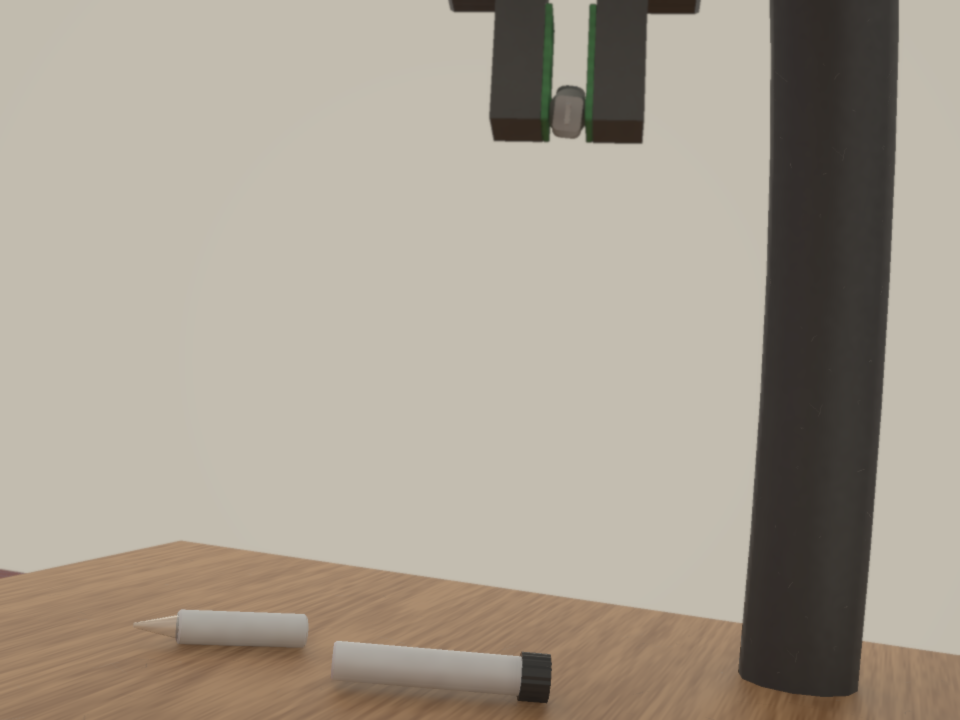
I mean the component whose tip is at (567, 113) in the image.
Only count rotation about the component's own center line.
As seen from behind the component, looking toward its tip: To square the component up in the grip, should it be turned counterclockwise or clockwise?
clockwise
